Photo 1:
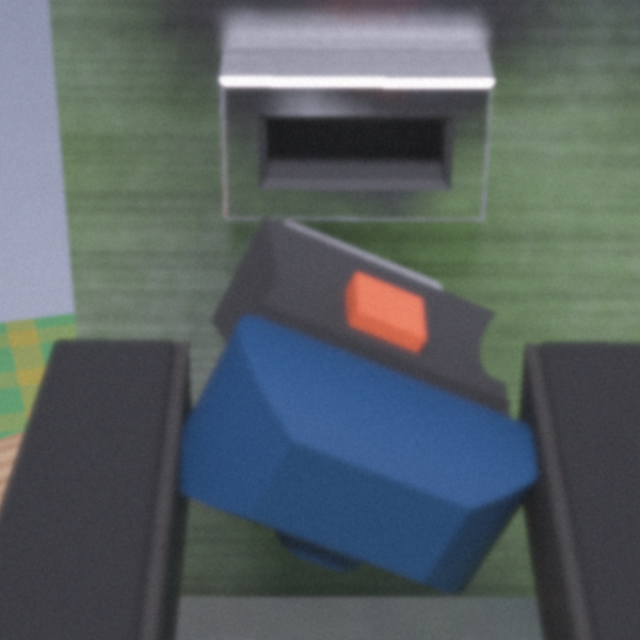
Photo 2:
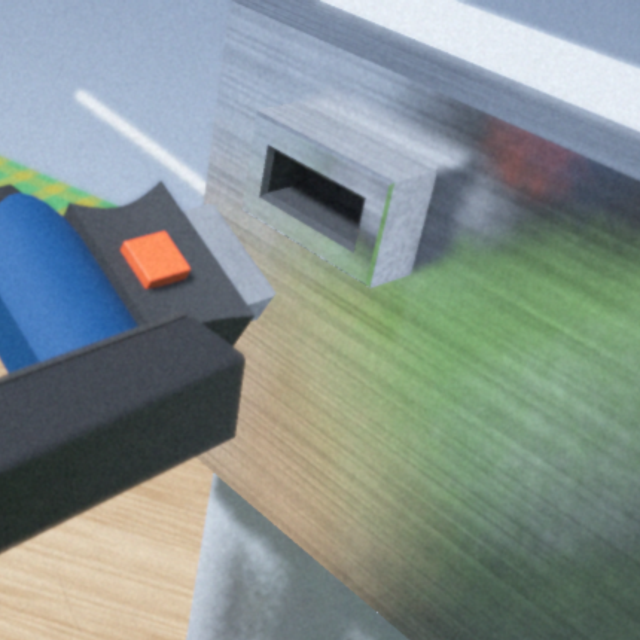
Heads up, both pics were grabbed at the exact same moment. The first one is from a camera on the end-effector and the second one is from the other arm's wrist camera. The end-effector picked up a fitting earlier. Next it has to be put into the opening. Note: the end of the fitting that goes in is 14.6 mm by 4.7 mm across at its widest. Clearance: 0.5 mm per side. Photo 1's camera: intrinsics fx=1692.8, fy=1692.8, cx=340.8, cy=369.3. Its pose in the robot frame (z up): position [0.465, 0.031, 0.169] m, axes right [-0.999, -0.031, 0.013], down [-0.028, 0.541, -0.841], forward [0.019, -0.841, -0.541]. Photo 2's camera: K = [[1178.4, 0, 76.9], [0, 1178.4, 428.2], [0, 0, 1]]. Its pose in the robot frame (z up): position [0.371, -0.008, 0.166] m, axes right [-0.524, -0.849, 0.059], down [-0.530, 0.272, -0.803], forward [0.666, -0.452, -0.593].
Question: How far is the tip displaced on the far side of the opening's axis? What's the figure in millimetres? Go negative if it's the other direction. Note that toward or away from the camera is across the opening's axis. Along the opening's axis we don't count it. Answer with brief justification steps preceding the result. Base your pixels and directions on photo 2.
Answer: Photo 2: tip at (237, 260), opening at (309, 197)
Photo 1: tip at (351, 272), opening at (355, 153)
Let g be the gap along the axis, d the offset away from photo 2's camera, and s the offset downward in photo 2
s ≈ 4.9 mm
In photo 2 it looks 10.0 mm out along the axis: 0.74 g + 0.68 d - 0.01 s = 10.0
In photo 1 it looks -0.8 mm across the axis (right is positive): -0.85 d + 0.52 s = -0.8
Solving: g = 10.0 mm, d = 3.9 mm
Answer: 3.9

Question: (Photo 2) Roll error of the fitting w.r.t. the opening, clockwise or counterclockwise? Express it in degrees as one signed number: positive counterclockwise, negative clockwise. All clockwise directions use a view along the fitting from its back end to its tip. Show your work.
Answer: Across its tip, its midline runs from (207, 217) to (268, 304)
Matched to the opening, that would run from (201, 236) to (275, 285)
So it's rolled about 25° clockwise
Answer: -25

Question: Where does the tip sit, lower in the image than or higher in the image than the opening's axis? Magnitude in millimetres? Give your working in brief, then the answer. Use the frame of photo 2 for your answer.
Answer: Tip at (237, 260), opening at (309, 197)
Gap along the axis ≈ 10.1 mm
Pushed straight in, it lands at (298, 241)
Its miss has a component of 39.8 px down in the image
Scale that way ≈ 8.18 px/mm
Offset = 39.8 / 8.18 = 4.9 mm
Answer: lower, 4.9 mm

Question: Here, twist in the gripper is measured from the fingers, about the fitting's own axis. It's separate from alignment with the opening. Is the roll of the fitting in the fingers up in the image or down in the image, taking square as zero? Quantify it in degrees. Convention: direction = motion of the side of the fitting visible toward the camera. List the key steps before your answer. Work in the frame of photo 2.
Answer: Across its tip, its midline runs from (207, 217) to (268, 304)
Square in the fingers, that would run from (201, 236) to (275, 285)
So it's rolled about 25° down in the image
Answer: down, 25 deg

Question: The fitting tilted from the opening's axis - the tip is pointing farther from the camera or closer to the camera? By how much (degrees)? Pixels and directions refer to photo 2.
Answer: 0 deg
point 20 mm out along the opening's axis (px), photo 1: (360, 265)
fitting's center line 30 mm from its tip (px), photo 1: (359, 485)
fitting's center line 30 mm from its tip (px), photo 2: (26, 322)
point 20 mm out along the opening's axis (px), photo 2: (180, 232)
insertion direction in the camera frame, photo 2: [0.83, -0.29, 0.48]
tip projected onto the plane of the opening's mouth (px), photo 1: (349, 216)

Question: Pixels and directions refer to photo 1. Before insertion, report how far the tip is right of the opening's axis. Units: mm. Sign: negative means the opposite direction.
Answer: -0.7

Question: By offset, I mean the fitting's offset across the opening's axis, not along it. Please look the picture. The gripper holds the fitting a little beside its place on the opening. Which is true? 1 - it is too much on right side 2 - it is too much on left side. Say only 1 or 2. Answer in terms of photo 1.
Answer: 2
